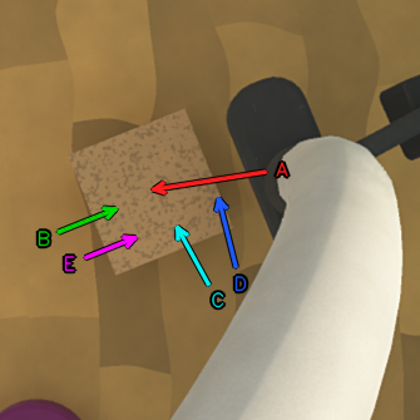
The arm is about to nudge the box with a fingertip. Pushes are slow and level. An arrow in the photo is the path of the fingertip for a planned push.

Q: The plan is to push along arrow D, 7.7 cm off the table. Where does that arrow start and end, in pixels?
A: From (235, 266) to (218, 199)

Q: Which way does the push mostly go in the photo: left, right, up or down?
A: up

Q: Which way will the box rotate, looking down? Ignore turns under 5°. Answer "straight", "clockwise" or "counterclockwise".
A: counterclockwise
